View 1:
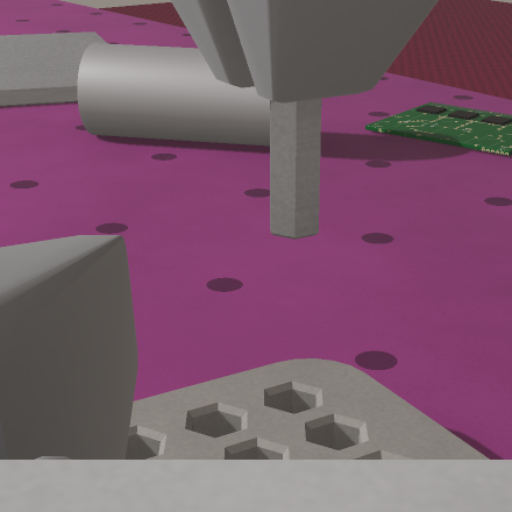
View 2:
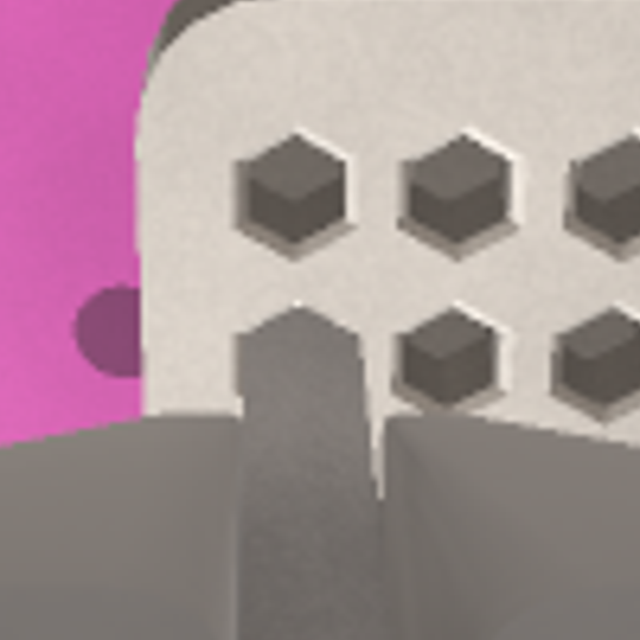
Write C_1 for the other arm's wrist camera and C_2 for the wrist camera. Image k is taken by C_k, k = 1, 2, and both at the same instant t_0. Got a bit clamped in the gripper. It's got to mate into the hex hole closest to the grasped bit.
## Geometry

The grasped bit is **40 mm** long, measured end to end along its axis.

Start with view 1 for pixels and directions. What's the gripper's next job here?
It's lined up and straight, so slide it straight in.
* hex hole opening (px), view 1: (293, 397)
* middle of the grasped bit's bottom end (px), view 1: (294, 231)
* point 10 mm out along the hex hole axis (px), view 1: (293, 342)
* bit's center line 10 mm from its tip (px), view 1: (294, 167)
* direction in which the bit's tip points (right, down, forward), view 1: [-0.02, 0.91, 0.42]
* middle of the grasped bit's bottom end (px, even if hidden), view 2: (302, 362)
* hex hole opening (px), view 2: (295, 194)
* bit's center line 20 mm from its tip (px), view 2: (309, 522)
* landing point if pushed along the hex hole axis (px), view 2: (295, 196)
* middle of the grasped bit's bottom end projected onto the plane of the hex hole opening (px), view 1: (292, 397)
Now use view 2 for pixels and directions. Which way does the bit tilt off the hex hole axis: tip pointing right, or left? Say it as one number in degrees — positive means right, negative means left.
-0.2
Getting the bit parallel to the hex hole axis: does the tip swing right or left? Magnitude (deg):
0.2° right
